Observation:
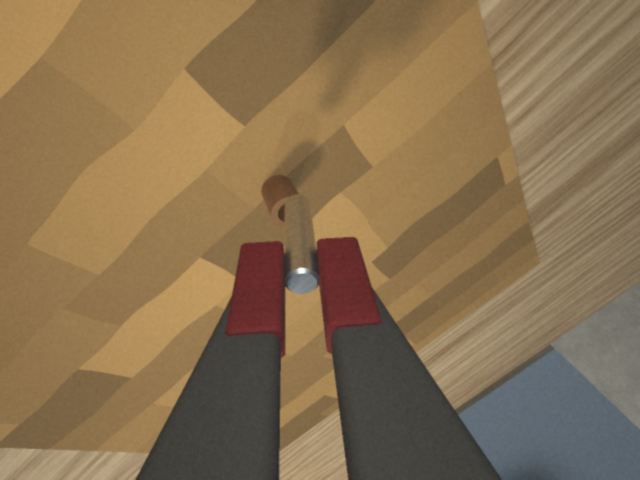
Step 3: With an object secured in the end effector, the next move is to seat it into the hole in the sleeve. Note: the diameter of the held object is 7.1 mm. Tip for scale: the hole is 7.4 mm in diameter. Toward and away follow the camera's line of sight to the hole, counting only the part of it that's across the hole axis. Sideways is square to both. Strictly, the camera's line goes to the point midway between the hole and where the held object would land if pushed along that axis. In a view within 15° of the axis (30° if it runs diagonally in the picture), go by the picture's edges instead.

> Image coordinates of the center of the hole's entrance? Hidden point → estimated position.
(289, 212)
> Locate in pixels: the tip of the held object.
(297, 204)
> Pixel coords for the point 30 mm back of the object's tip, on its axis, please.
(302, 282)
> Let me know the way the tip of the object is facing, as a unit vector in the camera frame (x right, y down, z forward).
[-0.09, -0.60, 0.79]
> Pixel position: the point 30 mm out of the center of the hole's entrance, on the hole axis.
(321, 276)
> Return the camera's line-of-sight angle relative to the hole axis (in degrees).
36°
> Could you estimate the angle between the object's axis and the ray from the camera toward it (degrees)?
31°
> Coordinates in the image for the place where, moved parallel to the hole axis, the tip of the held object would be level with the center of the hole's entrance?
(287, 186)
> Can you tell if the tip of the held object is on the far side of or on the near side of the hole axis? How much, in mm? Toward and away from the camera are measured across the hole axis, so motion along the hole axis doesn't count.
near side, 9 mm
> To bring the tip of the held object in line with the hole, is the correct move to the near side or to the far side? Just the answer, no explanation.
far side
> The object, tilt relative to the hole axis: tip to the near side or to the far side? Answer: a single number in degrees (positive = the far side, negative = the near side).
+7
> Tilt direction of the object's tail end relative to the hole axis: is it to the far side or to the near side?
near side
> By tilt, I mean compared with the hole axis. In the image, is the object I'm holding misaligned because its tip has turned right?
Yes
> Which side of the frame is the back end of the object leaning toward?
Left
